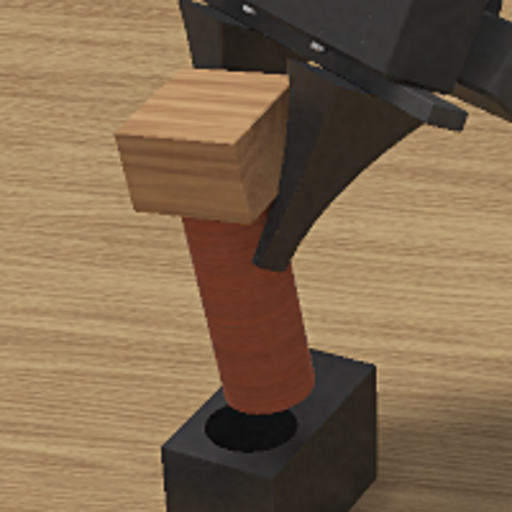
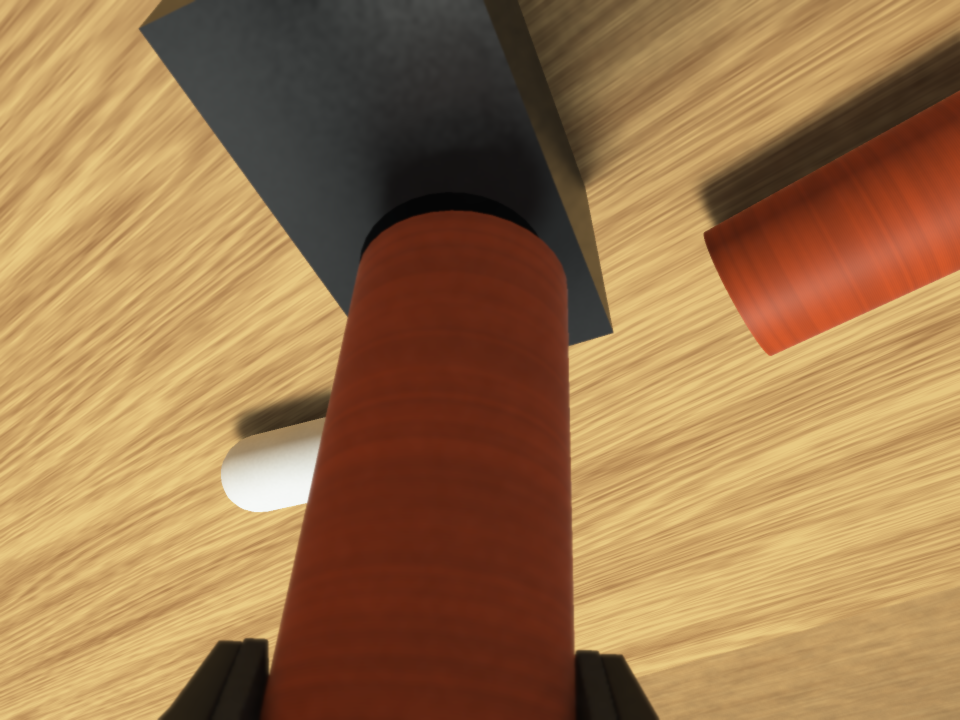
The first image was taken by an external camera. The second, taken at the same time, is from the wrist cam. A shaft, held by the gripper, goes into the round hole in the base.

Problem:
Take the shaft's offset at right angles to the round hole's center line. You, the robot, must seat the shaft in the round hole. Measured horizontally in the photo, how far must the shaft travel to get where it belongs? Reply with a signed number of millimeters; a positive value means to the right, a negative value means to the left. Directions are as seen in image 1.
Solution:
-6 mm

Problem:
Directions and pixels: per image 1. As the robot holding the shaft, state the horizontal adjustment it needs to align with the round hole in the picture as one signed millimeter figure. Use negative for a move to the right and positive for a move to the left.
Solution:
+6 mm

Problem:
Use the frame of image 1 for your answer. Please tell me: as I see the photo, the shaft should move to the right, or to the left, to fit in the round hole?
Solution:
To the left

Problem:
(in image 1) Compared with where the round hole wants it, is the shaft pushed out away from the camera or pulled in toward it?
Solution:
Pushed out

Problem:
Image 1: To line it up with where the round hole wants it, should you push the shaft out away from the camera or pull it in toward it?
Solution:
Pull in

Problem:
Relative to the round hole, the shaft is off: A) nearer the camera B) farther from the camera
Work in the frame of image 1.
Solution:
B

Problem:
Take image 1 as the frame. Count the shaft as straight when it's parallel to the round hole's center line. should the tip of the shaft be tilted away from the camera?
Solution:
no

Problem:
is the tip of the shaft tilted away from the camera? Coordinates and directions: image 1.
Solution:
yes

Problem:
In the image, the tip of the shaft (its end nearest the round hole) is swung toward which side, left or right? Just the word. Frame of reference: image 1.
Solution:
right

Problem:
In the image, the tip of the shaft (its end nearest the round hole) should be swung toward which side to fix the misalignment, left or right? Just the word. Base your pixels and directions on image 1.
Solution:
left

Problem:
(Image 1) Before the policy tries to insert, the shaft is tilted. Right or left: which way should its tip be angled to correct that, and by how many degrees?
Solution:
Left, 8 degrees
